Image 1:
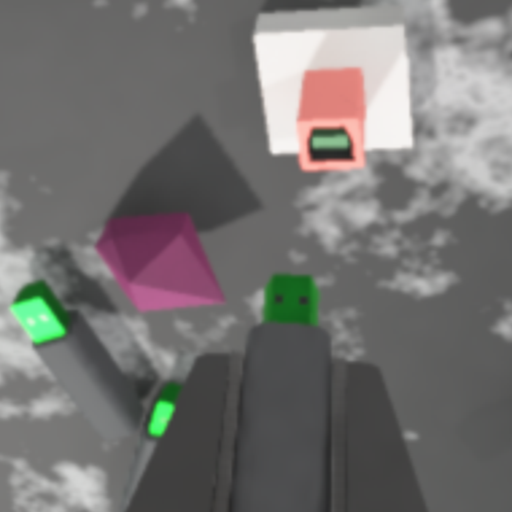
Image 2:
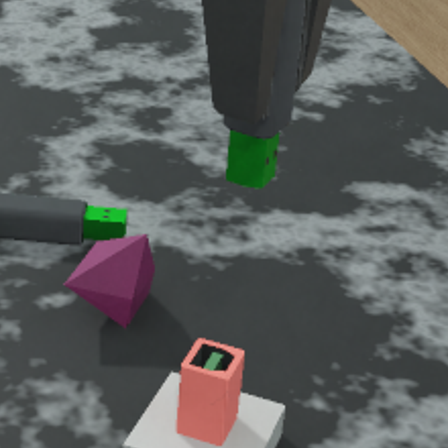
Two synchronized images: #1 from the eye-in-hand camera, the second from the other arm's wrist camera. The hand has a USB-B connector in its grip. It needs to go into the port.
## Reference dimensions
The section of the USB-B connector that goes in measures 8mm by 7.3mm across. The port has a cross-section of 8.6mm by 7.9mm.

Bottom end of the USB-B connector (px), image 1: (291, 291)
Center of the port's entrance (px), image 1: (330, 144)
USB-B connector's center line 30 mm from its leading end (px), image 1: (282, 453)
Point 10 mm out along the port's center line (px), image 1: (326, 177)
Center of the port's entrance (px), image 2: (213, 358)
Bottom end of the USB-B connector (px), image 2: (251, 177)
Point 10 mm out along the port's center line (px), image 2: (217, 319)
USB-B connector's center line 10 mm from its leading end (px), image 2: (256, 132)
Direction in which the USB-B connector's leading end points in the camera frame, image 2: [-0.03, 0.86, 0.51]
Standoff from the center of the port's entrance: 42 mm
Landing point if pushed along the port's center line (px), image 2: (232, 354)
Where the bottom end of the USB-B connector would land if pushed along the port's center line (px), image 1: (311, 130)
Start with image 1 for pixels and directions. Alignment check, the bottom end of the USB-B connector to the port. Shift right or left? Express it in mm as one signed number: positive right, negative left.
4
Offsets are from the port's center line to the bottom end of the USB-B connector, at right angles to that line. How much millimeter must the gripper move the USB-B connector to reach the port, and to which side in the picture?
4 mm to the right
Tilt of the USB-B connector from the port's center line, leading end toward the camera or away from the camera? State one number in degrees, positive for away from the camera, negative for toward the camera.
1
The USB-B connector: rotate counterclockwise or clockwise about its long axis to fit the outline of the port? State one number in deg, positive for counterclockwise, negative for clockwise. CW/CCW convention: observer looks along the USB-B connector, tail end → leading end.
9
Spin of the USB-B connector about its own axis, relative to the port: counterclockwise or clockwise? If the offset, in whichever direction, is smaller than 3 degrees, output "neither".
Clockwise
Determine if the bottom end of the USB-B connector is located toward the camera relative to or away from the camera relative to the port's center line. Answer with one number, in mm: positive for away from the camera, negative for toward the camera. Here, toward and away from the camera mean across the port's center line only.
-3
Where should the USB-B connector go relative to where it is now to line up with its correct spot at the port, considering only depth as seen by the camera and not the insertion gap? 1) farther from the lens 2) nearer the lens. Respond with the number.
1
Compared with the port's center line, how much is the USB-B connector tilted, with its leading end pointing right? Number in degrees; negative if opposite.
-3
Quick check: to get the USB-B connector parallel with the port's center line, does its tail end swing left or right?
Left
